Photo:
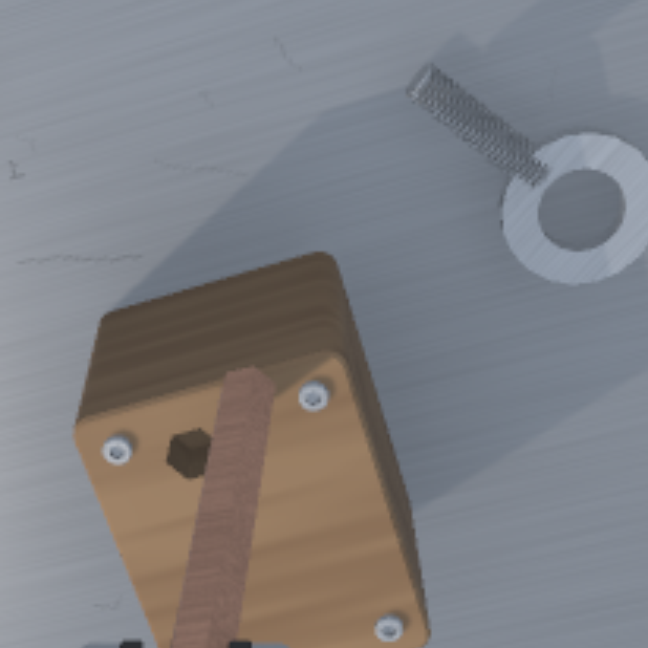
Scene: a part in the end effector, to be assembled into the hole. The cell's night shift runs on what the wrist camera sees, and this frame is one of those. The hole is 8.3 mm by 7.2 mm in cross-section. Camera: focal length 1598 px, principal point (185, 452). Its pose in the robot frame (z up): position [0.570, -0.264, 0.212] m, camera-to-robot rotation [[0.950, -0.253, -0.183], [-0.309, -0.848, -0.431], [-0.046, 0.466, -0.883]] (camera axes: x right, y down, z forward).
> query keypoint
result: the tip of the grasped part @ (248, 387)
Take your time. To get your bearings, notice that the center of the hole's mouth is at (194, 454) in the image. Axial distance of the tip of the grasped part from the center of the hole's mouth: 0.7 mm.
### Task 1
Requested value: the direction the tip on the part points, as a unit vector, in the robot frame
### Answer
[0.13, 0.13, -0.98]
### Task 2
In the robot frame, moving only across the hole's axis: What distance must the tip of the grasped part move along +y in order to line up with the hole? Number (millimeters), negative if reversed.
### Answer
-8
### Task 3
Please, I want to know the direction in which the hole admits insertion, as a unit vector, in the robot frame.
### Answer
[0.00, 0.00, -1.00]
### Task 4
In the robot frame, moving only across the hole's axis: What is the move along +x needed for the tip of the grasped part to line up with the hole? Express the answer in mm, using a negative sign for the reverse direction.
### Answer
-10
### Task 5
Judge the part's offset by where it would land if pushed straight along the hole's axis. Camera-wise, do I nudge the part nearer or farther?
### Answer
farther
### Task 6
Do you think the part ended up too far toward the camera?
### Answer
Yes
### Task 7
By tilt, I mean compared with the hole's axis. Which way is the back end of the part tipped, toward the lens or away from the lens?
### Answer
Away from the lens
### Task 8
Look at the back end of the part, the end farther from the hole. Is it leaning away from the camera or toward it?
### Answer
Away
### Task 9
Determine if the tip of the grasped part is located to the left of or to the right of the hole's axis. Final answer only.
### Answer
Right
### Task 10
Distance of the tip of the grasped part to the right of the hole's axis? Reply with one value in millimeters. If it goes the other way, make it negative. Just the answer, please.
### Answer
7
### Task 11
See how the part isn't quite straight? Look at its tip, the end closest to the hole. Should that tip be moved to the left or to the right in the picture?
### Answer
Left
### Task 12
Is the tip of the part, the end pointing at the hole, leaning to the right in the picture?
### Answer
Yes
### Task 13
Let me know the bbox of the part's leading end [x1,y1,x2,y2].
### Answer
[225, 368, 271, 406]
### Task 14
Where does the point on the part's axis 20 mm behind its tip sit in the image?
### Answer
(232, 479)
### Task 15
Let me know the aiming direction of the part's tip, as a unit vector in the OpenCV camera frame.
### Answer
[0.13, -0.60, 0.79]
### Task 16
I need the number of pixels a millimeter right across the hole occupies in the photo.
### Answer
7.3
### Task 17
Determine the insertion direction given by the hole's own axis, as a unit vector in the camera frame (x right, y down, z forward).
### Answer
[0.05, -0.47, 0.88]
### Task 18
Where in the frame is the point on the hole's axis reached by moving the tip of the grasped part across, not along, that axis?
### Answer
(194, 456)
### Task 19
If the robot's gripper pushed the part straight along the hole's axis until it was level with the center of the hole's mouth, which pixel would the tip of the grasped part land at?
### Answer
(248, 385)
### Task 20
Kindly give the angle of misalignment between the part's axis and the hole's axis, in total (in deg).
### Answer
10
